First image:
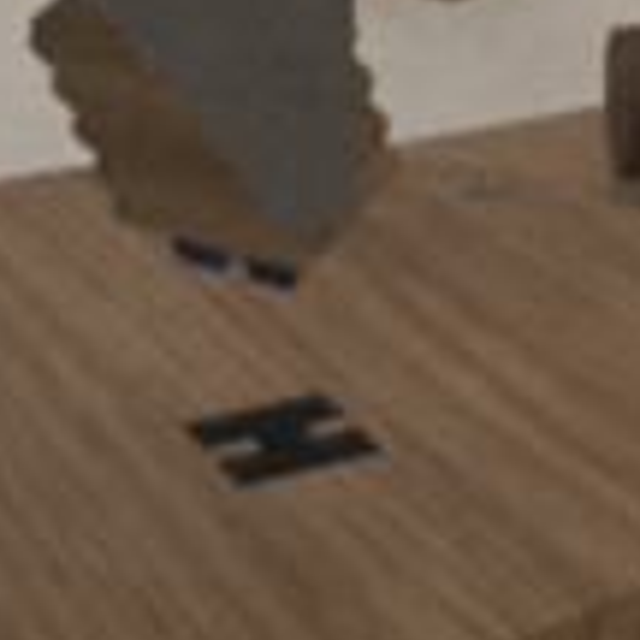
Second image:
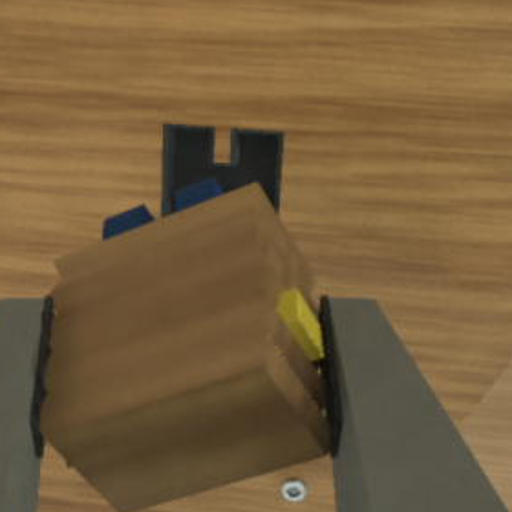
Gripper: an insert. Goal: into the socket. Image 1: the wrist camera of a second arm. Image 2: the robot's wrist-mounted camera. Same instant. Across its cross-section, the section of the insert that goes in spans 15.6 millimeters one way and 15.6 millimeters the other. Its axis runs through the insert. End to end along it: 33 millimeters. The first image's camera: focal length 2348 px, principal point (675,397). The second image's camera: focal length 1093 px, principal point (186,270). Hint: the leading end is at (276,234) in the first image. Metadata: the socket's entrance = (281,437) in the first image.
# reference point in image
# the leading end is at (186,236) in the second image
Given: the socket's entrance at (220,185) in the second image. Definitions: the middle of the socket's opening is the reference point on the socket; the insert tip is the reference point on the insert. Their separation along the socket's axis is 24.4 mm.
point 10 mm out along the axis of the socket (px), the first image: (276,359)
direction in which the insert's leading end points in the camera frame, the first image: [0.20, 0.70, 0.69]
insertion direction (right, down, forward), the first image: [-0.02, 0.89, 0.45]
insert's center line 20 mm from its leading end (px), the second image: (186,353)
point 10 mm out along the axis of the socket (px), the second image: (212,208)
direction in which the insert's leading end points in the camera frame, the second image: [0.00, -0.70, 0.71]
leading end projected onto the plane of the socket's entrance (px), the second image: (210,174)
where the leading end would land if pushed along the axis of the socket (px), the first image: (288,429)

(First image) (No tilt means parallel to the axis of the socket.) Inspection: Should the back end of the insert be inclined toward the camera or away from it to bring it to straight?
The back end should be inclined 15.7° away from the camera.

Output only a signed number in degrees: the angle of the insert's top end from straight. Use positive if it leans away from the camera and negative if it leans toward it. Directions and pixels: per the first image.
-15.7

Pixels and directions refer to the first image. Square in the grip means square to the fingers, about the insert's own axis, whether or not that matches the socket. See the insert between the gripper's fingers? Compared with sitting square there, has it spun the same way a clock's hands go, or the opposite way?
It has spun the opposite way to a clock's hands, by 27.1°.

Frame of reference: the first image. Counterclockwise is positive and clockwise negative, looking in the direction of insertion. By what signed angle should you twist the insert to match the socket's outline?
-27.1°

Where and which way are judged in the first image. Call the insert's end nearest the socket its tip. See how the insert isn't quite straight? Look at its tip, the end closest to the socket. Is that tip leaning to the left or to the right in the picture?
Right

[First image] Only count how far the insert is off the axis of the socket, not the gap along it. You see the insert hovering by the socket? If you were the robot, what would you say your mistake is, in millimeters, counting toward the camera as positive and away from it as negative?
-2.1 mm

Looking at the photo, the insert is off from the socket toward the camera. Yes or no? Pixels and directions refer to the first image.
No

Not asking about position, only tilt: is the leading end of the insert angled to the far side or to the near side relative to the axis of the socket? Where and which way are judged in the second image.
near side

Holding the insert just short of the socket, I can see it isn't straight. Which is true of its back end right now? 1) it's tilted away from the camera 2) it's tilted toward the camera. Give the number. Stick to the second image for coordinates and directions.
1
